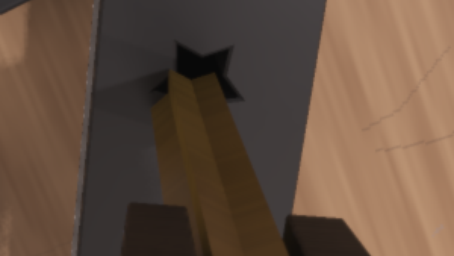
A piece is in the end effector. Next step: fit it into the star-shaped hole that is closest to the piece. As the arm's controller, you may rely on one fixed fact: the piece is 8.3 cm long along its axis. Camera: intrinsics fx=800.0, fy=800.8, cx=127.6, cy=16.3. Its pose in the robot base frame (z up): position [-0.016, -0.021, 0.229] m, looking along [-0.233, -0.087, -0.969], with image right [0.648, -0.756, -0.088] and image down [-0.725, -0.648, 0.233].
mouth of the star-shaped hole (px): (199,81)
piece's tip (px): (188,100)
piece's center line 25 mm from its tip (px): (202,151)
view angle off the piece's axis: 21 degrees
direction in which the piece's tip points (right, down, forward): [-0.02, -0.25, 0.97]
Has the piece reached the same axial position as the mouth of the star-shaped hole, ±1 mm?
yes
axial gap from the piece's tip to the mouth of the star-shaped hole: 0.2 mm
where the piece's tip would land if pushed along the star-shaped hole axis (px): (188,100)
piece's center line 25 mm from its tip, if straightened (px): (202,151)
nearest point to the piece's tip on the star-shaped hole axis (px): (199,82)
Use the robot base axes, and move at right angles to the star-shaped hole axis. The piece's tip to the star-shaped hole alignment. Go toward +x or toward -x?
+x
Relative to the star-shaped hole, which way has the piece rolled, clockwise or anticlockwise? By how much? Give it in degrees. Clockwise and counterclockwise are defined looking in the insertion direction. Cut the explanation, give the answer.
0 degrees
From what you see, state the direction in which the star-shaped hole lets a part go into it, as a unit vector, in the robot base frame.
[-0.06, 0.09, -0.99]
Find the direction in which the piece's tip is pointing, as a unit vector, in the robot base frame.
[-0.06, 0.09, -0.99]
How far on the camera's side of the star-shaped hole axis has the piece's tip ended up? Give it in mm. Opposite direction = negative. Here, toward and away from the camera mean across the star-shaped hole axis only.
-3.0
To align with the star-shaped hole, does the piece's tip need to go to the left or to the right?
right
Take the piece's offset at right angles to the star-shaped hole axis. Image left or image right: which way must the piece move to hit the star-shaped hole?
Image right
